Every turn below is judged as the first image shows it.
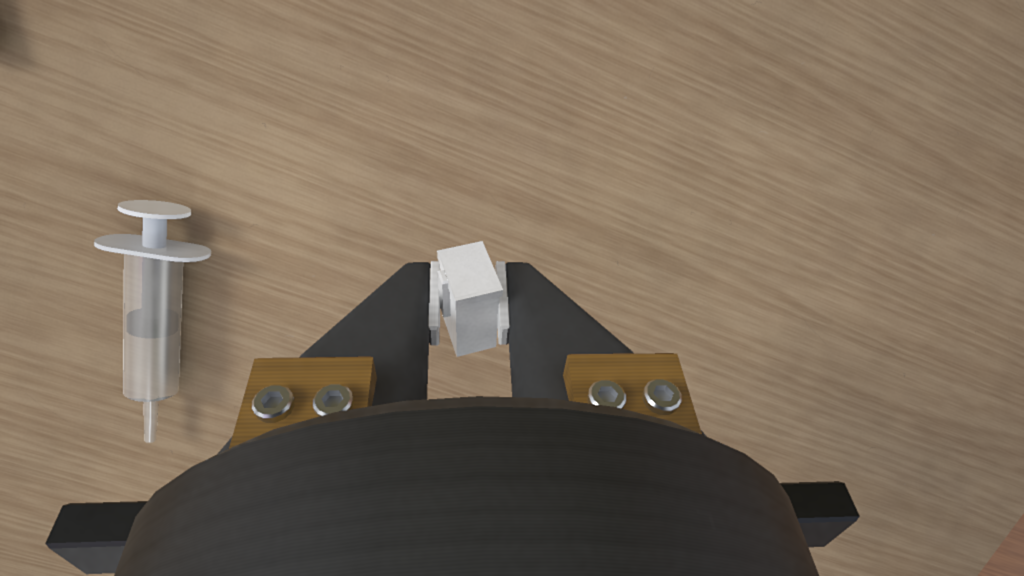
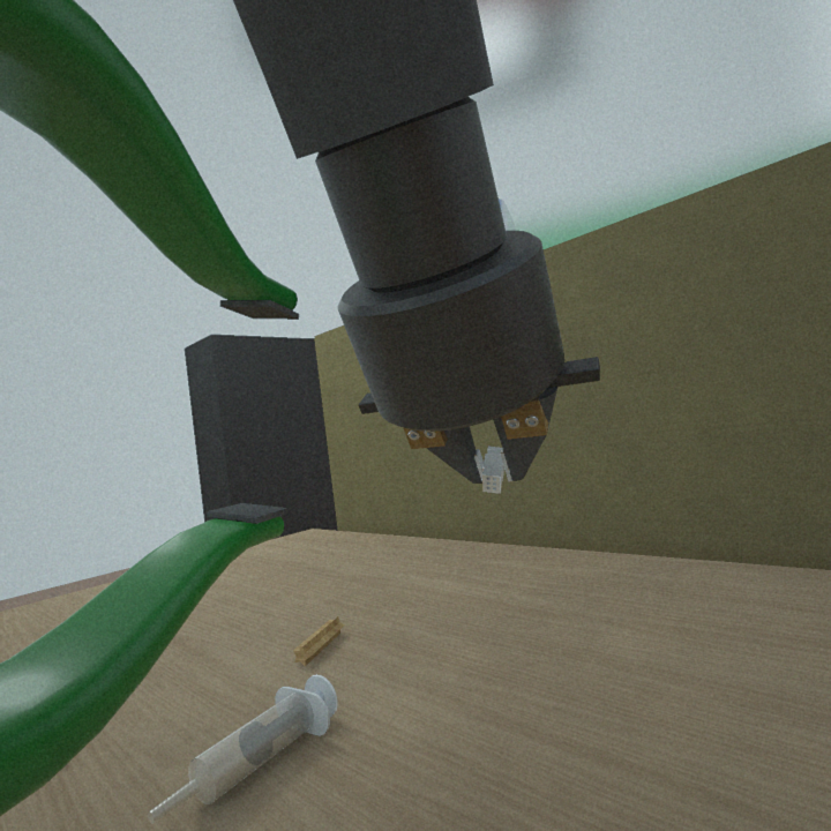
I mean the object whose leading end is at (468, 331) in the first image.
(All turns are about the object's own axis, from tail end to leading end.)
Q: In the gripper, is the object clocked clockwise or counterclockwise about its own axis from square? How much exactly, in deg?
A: Counterclockwise, 16.0°
